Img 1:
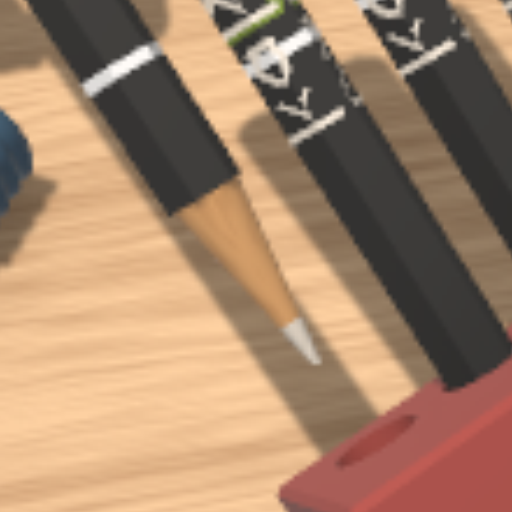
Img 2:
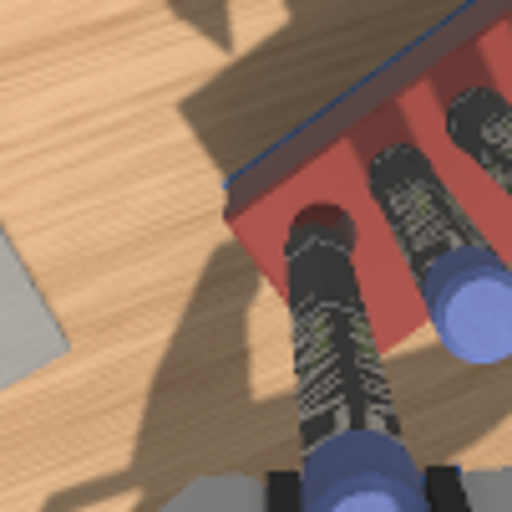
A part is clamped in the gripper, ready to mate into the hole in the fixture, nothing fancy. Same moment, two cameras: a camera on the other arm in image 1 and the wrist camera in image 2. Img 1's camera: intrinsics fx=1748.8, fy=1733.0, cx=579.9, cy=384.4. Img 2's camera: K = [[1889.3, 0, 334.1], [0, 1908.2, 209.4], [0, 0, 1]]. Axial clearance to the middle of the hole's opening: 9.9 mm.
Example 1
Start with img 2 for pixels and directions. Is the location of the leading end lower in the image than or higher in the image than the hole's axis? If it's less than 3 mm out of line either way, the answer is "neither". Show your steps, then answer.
Leading end at (311, 230), hole at (322, 236)
Gap along the axis ≈ 9.9 mm
Pushed straight in, it lands at (310, 220)
Its miss has a component of 15.9 px toward the top of the picture
Scale that way ≈ 6.81 px/mm
Offset = 15.9 / 6.81 = 2.3 mm
Answer: neither
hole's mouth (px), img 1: (376, 440)
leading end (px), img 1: (317, 363)
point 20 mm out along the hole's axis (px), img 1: (272, 282)
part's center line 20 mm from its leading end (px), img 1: (212, 203)
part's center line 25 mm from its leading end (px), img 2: (317, 260)
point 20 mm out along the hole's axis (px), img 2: (327, 258)
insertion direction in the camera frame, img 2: [-0.04, -0.14, 0.99]
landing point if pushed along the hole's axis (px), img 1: (367, 439)
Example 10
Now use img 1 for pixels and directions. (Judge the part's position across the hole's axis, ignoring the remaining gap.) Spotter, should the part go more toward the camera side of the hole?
Yes
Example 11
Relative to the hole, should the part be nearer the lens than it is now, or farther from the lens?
Nearer
